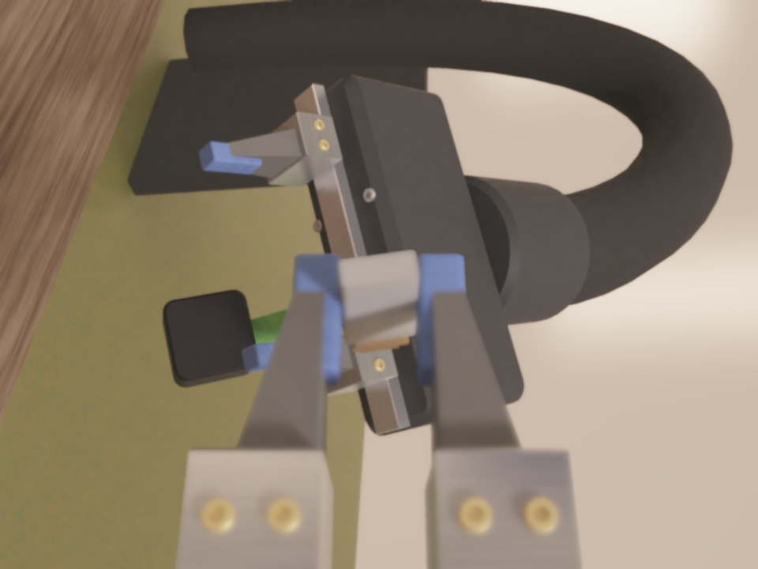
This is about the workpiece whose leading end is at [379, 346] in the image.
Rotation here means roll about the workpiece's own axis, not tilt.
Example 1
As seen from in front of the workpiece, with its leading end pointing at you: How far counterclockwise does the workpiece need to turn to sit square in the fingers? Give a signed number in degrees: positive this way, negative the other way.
8.2
